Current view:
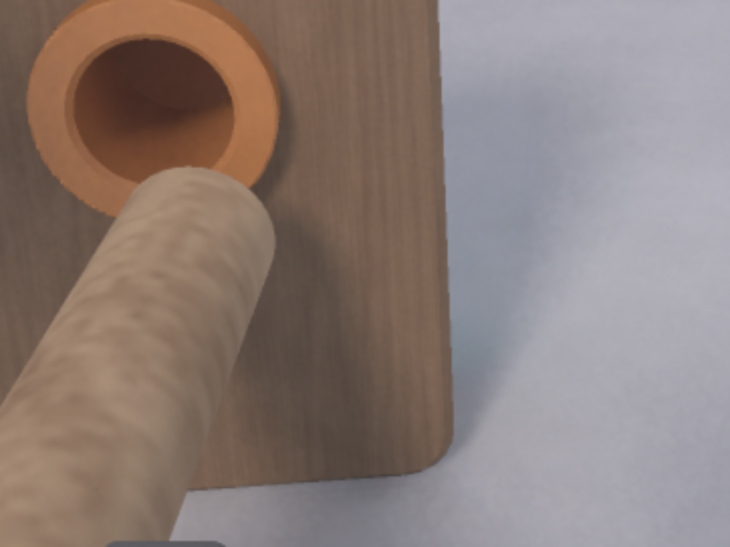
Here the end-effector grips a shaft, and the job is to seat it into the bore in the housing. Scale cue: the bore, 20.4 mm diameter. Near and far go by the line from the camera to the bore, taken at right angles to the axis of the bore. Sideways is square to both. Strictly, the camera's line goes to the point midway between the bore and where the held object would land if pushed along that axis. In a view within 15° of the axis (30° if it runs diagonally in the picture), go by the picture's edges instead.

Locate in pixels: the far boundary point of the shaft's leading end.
[177, 297]
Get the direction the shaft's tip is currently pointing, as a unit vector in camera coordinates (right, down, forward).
[0.00, -0.47, 0.88]
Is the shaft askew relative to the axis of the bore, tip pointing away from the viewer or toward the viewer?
Toward
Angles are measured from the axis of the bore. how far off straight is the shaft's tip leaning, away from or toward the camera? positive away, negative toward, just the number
-5°
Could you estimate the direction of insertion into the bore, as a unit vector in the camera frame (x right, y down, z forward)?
[-0.12, -0.42, 0.90]
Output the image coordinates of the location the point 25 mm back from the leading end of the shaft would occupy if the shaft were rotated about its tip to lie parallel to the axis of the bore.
[172, 335]
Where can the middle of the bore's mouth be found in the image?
[153, 116]
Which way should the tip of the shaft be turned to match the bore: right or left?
Left
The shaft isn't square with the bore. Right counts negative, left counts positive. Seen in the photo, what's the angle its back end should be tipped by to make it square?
-5°
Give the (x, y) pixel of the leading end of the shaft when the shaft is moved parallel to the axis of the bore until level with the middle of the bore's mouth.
[209, 195]
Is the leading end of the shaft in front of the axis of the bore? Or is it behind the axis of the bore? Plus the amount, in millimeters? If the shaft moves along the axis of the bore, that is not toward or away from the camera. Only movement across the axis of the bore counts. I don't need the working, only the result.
8 mm behind
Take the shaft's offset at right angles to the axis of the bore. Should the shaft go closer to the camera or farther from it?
Closer
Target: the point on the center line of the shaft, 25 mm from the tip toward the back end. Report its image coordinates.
[145, 345]
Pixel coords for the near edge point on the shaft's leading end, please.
[219, 172]
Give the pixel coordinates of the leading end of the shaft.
[198, 236]
